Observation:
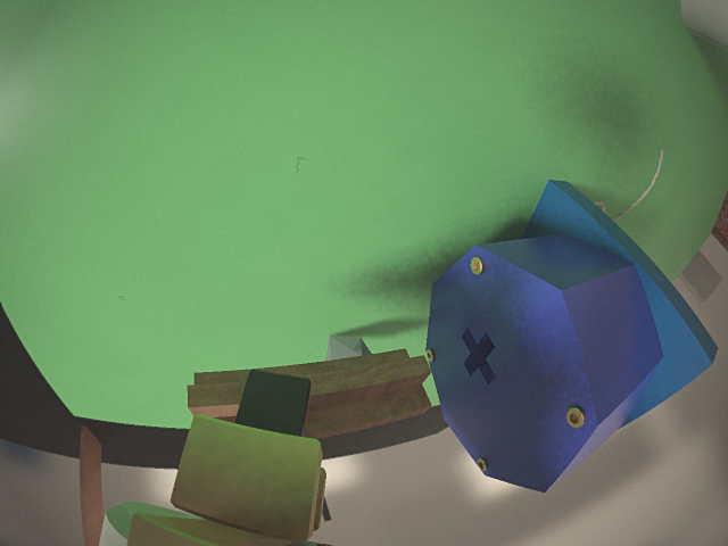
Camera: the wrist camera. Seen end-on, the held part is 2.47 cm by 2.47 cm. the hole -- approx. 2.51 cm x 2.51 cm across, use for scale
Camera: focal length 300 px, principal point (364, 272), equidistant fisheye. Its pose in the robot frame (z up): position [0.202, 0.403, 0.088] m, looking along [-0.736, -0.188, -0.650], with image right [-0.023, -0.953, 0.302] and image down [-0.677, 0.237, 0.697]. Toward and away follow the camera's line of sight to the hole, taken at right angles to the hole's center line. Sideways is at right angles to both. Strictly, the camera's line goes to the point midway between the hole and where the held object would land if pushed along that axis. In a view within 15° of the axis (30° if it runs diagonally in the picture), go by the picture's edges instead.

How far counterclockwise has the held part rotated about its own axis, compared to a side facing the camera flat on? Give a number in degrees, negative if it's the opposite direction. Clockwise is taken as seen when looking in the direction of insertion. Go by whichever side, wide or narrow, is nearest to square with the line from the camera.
22

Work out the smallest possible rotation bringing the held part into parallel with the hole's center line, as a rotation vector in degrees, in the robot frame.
[0, 0, 8]

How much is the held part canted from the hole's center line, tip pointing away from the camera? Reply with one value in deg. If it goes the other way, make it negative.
8

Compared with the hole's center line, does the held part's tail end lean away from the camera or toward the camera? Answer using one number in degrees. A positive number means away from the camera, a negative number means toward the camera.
-8

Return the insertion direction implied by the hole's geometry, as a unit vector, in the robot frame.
[-0.13, -0.99, 0.00]

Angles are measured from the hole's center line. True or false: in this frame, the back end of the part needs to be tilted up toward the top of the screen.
False

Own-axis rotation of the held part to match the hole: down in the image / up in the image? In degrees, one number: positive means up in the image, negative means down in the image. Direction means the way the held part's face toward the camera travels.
-1

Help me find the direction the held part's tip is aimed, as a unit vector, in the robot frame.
[-0.28, -0.96, 0.00]
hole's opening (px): (477, 355)
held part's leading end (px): (414, 380)
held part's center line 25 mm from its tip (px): (351, 393)
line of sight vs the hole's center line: 56 degrees
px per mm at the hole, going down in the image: 2.4
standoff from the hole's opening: 0.0302 m
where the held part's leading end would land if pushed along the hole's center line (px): (479, 358)
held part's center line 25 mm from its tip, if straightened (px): (349, 397)
